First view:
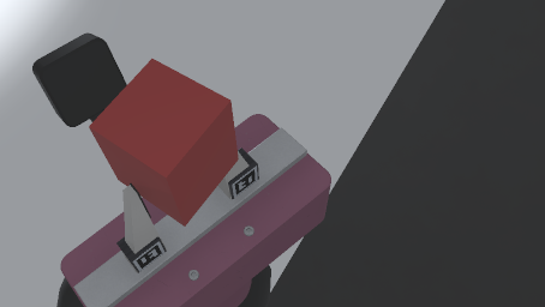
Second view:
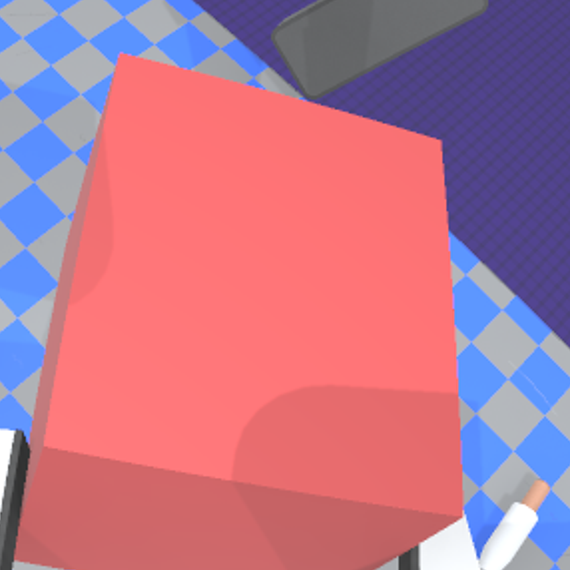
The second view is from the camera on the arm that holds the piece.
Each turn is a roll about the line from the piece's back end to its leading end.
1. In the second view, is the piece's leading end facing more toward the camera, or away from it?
away
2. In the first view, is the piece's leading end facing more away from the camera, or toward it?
toward
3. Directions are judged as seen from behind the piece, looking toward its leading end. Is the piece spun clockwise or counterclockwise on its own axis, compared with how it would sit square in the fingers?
clockwise
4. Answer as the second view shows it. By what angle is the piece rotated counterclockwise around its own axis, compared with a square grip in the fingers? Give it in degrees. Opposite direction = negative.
-14
